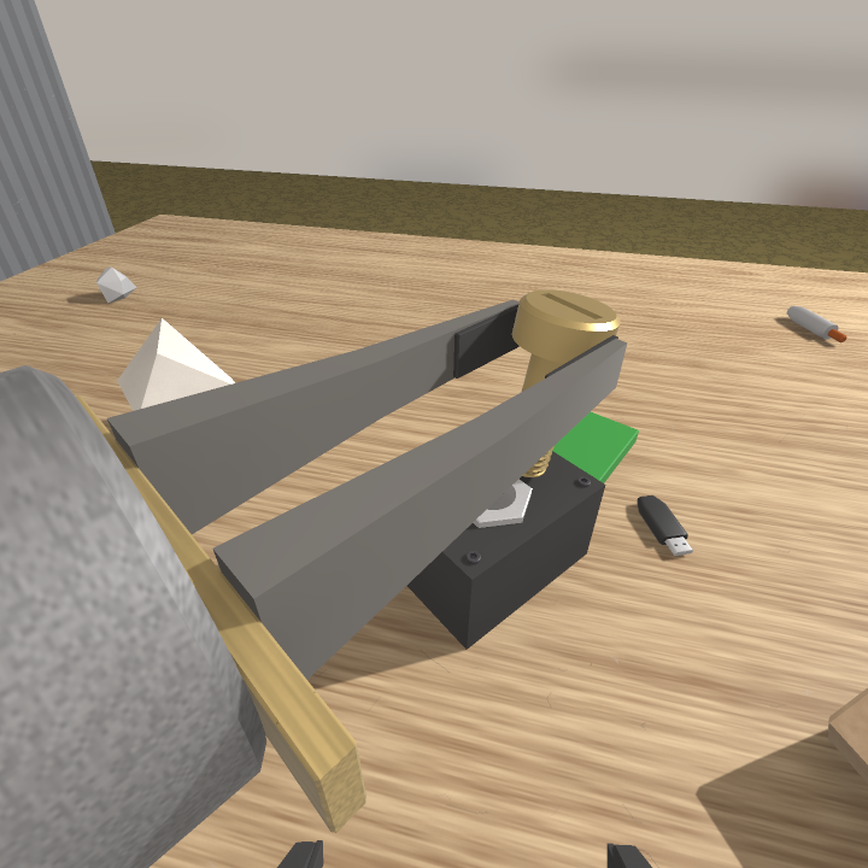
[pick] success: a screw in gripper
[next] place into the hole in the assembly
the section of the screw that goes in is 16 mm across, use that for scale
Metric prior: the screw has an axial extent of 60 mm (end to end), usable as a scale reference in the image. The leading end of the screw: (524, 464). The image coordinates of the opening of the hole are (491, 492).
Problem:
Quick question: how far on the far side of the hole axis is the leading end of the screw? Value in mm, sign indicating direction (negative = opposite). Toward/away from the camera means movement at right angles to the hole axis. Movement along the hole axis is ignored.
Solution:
15.3

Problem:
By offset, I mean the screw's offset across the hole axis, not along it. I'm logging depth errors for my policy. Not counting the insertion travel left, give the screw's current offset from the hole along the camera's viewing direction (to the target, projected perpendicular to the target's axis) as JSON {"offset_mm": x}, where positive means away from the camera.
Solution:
{"offset_mm": 15.3}

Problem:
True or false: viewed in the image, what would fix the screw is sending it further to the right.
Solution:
False

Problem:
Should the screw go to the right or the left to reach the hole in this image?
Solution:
The left

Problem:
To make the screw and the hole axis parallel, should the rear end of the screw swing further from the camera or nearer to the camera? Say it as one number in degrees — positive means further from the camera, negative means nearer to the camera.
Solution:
-5

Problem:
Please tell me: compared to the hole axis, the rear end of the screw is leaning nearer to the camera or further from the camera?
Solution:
further

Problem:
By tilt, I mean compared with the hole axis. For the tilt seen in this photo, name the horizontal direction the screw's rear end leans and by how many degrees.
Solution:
Right, 7°

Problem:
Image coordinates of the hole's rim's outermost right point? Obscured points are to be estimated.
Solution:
(516, 495)

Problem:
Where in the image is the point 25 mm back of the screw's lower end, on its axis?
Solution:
(541, 405)

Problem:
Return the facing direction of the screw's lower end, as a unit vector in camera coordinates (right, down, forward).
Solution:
[-0.14, 0.83, 0.54]

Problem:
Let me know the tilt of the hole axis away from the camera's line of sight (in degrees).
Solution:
47°

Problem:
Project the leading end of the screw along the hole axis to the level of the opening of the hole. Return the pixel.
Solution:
(524, 467)

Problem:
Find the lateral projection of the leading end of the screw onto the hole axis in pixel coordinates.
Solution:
(491, 489)

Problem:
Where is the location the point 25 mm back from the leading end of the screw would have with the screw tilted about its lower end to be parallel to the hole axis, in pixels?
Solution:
(532, 407)
